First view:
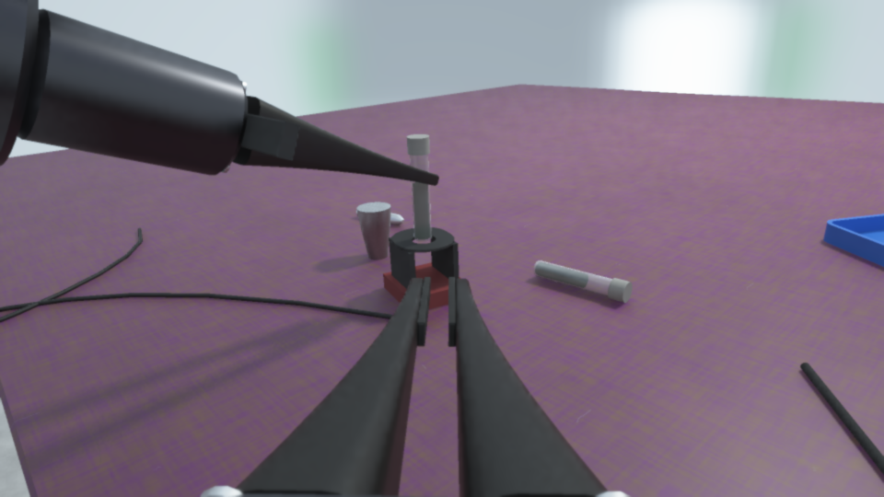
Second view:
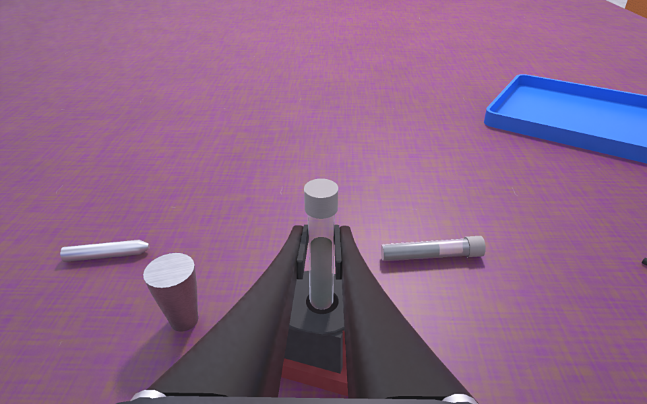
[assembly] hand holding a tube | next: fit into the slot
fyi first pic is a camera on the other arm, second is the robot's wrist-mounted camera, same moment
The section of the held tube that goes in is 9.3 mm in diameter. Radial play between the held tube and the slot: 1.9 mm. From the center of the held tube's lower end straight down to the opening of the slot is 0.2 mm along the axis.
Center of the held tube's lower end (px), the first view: [423, 238]
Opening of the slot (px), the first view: [423, 239]
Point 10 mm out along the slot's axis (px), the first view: [422, 221]
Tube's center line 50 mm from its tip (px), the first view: [418, 145]
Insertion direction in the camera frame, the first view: [0.04, 0.93, 0.36]
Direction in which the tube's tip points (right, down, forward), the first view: [0.03, 0.92, 0.38]
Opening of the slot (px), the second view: [322, 301]
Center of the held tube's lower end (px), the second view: [321, 301]
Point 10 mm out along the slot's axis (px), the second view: [321, 283]
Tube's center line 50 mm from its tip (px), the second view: [321, 198]
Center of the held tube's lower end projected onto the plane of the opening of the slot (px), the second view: [321, 301]
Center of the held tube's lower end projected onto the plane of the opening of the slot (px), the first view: [423, 239]

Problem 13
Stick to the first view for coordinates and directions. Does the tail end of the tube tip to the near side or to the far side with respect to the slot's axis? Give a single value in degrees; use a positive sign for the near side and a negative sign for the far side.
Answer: +1.2

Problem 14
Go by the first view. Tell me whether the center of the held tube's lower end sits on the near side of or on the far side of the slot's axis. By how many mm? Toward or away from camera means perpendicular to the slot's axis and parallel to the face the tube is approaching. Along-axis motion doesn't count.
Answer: 0.0 mm

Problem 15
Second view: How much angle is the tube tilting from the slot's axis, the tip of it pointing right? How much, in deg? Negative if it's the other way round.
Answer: -1.1
